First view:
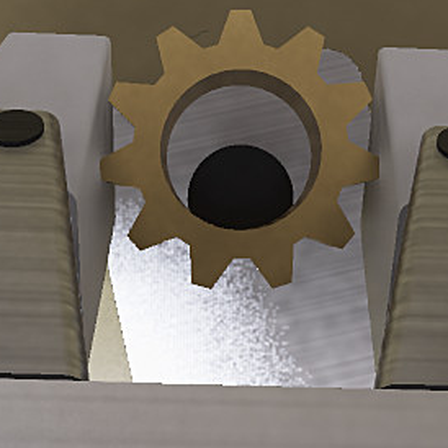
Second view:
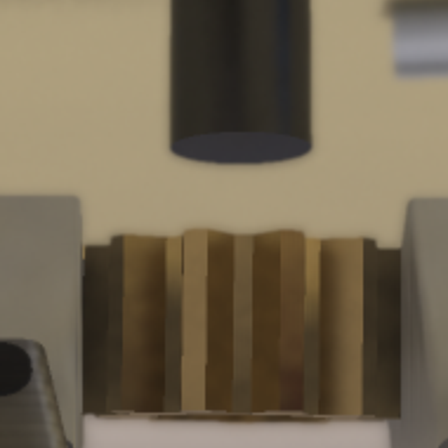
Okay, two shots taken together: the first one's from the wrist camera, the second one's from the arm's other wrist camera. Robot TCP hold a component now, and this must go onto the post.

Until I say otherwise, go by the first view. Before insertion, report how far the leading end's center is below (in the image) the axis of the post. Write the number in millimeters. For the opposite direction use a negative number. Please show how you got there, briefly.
Leading end at [239, 157], post at [240, 197]
Gap along the axis ≈ 7.3 mm
Pushed straight on, it lands at [239, 157]
Its miss has a component of 40.2 px up in the image
Scale that way ≈ 9.45 px/mm
Offset = 40.2 / 9.45 = 4.3 mm
Answer: -4.3
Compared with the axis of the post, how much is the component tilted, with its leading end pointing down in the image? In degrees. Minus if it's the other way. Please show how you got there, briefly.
Leading end at [239, 157]
10 mm back along its center line: [240, 151]
If it were straight, that would be at [239, 156]
The difference has a component of 5.3 px up in the image
At about 10.86 px/mm, that's 5.3 / 10.86 = 0.5 mm
Its back end leans asin(0.5 / 10) = 3° that way, so its leading end points down in the image
Answer: 3
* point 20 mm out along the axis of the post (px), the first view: [240, 204]
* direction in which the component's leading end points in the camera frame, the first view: [-0.06, 0.10, 0.99]
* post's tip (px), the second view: [240, 149]
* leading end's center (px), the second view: [242, 250]
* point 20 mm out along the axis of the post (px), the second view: [242, 404]
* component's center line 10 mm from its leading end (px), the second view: [240, 375]
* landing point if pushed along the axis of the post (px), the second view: [241, 161]
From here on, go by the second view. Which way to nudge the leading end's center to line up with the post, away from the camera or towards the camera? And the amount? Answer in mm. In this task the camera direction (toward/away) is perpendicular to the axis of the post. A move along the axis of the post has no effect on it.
towards, 4.3 mm
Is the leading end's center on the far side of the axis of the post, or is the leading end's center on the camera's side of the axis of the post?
far side
